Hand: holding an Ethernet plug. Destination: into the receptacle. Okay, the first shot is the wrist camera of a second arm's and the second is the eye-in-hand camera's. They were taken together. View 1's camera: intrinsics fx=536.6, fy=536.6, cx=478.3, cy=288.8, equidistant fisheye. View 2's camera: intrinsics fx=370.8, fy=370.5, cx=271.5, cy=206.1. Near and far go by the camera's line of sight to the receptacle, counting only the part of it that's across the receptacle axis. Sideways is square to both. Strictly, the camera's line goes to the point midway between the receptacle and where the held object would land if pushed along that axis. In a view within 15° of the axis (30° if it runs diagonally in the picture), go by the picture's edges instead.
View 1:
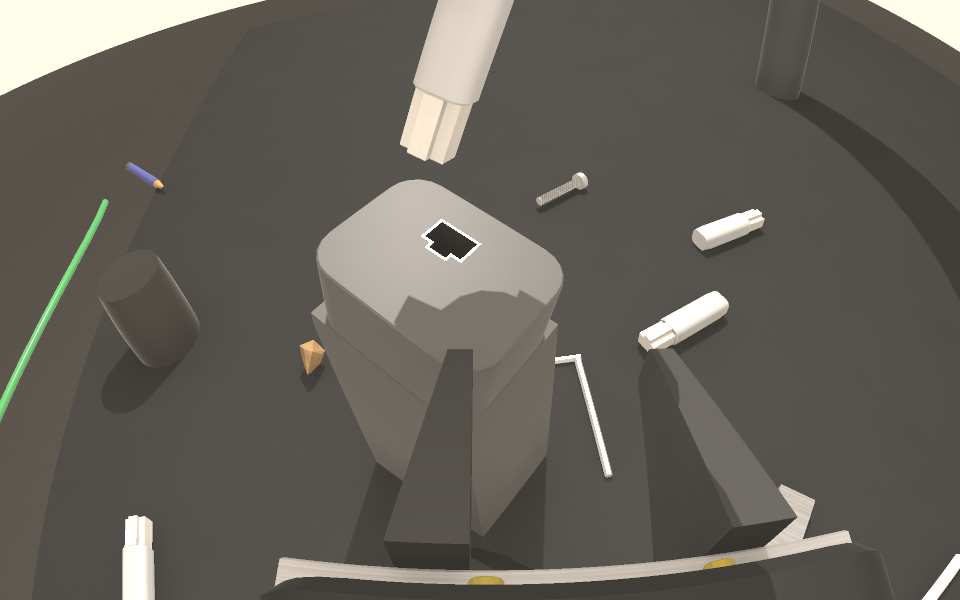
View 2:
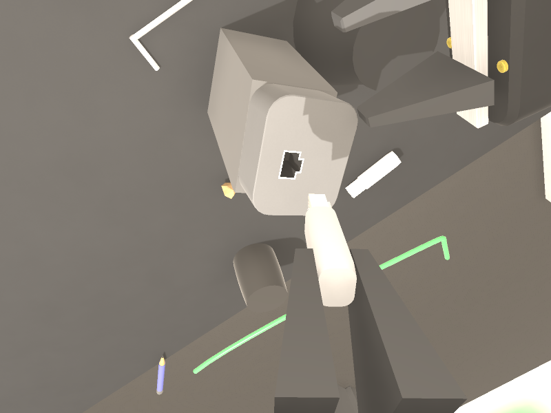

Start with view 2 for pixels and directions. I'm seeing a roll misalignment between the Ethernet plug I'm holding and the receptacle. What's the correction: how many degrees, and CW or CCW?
10° CW
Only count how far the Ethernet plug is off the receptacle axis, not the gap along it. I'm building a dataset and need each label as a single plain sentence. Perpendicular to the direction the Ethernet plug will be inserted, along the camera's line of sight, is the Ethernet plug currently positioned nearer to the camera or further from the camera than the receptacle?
It is positioned further from the camera.
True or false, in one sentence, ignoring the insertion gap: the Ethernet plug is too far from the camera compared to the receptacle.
True, it is too far from the camera.
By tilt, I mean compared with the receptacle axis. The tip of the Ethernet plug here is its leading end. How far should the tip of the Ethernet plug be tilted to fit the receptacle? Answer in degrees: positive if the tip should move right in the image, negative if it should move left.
-11°
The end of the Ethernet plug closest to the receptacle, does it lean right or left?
It leans right.
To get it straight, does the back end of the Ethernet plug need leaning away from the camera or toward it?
Away from the camera
